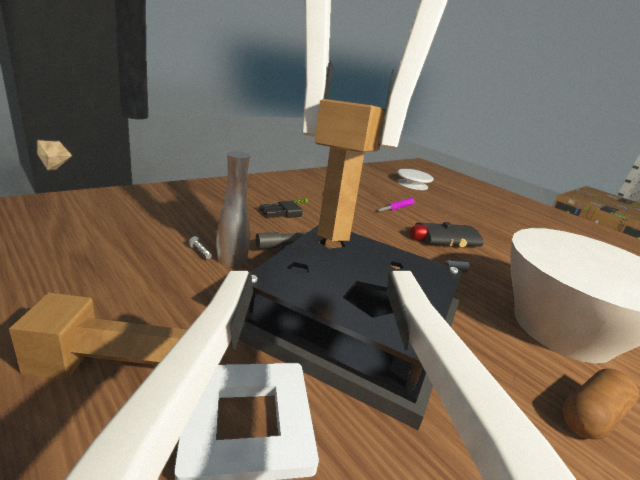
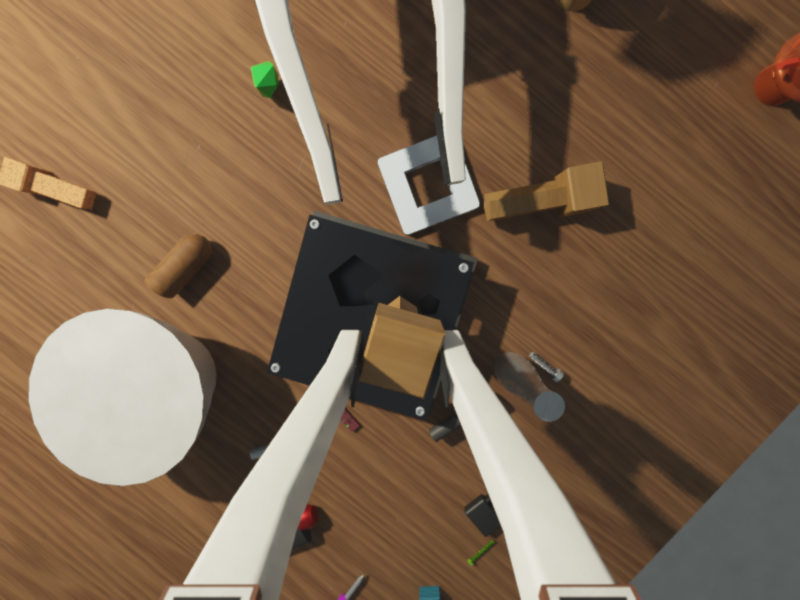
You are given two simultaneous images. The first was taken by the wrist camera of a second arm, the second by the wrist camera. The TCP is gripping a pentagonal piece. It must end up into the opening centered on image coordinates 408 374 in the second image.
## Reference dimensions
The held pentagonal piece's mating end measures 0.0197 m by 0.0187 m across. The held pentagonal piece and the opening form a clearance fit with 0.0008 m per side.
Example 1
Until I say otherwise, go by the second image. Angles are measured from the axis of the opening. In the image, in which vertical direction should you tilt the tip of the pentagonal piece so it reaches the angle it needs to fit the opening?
Down

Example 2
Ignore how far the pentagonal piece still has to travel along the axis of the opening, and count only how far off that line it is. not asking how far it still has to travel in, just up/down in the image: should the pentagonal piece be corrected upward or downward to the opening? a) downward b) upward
a

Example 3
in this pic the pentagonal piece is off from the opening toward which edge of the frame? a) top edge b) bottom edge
a

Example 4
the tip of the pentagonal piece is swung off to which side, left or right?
left

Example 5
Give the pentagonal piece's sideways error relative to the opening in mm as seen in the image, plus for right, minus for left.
-4.2 mm

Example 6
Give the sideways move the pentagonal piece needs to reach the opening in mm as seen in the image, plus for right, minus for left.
+4.2 mm
